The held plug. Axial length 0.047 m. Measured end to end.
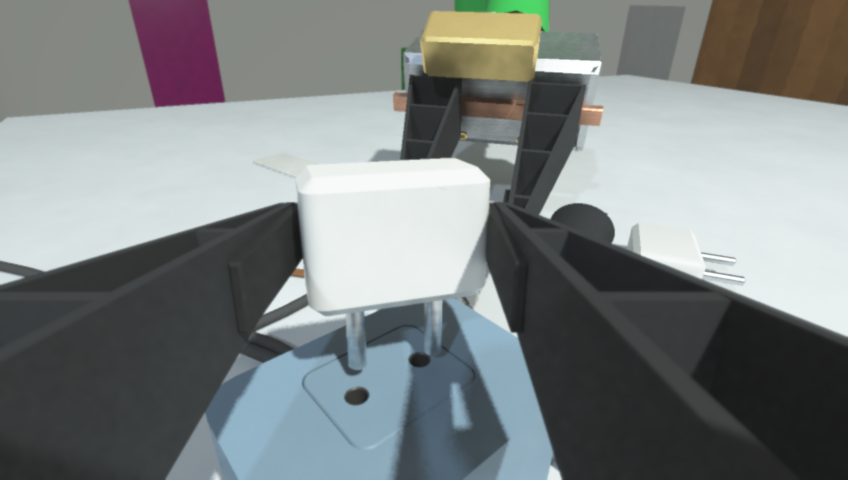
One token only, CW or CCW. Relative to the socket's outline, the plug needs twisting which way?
CCW
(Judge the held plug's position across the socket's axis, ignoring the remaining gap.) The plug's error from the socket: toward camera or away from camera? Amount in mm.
Away from camera, 2 mm.
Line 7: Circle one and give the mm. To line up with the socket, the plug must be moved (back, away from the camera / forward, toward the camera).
Forward, toward the camera, 2 mm
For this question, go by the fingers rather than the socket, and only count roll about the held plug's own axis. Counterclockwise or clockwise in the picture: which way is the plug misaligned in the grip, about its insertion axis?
counterclockwise
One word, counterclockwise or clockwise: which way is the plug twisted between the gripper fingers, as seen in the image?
counterclockwise
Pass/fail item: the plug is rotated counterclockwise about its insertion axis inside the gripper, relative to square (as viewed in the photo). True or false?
True
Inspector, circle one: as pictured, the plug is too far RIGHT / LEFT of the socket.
Right
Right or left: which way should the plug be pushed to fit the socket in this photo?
It should be pushed to the left.
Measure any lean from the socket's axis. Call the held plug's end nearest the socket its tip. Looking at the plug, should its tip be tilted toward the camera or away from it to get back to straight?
away
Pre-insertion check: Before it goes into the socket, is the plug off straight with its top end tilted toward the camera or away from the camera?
Its top end is tilted 8.1° away from the camera.
